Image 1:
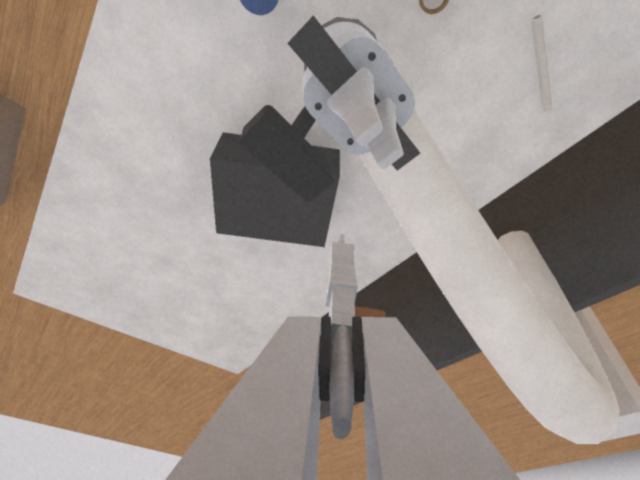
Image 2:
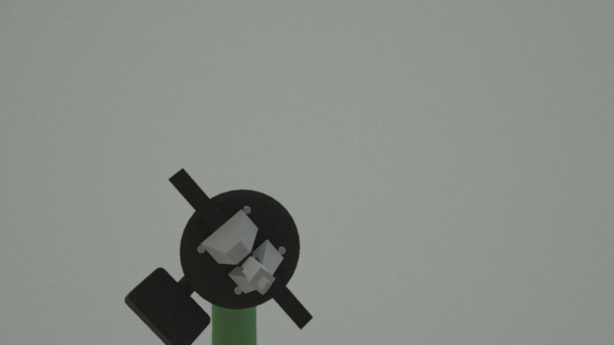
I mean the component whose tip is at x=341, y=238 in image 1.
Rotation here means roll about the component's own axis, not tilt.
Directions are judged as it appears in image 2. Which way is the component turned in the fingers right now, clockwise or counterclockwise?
Counterclockwise

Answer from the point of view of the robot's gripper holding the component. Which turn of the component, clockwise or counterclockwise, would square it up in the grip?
Counterclockwise

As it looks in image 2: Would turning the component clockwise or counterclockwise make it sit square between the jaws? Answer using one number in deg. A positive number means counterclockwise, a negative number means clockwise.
-9.6

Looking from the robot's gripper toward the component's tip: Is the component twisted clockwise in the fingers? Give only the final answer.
Yes

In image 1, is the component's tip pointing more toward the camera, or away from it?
Away
